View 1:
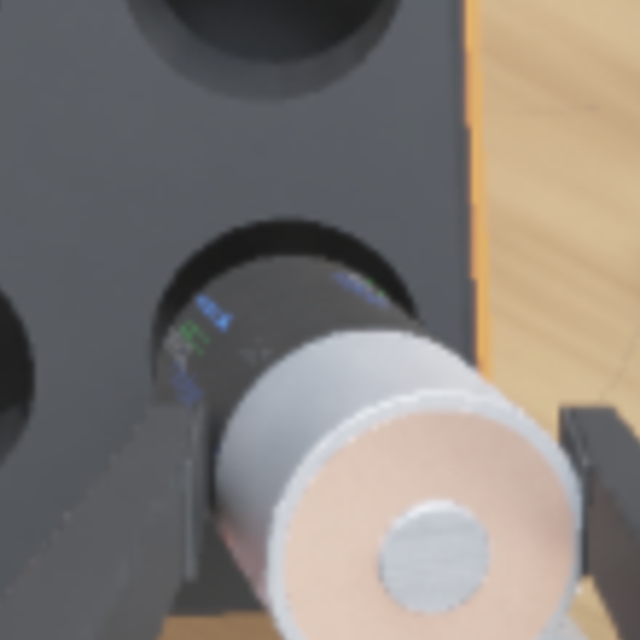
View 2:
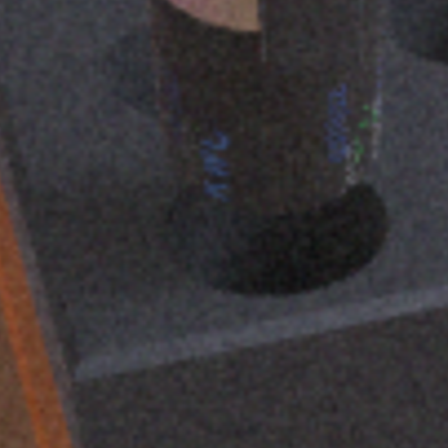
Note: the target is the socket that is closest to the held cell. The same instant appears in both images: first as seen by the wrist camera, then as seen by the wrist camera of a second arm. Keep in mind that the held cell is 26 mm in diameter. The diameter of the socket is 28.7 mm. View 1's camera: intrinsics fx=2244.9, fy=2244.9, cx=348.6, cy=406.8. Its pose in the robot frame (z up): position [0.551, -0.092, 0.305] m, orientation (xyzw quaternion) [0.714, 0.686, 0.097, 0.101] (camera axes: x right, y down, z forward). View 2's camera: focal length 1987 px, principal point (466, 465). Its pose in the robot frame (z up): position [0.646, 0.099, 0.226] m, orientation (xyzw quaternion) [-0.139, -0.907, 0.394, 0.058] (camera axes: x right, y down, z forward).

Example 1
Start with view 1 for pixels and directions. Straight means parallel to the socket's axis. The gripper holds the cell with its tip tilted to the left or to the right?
The tip is tilted to the left.
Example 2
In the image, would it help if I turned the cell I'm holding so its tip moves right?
Yes
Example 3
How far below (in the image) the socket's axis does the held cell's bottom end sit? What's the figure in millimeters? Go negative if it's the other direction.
-0.5
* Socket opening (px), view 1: (287, 354)
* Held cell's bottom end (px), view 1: (284, 384)
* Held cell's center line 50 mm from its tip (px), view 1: (431, 555)
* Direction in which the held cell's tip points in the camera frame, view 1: [-0.25, -0.27, 0.93]
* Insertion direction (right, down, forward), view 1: [0.00, -0.28, 0.96]
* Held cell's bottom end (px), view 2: (271, 134)
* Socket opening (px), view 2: (275, 225)
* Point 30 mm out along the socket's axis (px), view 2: (256, 14)
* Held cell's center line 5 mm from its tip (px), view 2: (270, 105)
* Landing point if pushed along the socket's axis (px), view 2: (279, 225)
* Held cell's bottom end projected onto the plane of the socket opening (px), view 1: (288, 349)
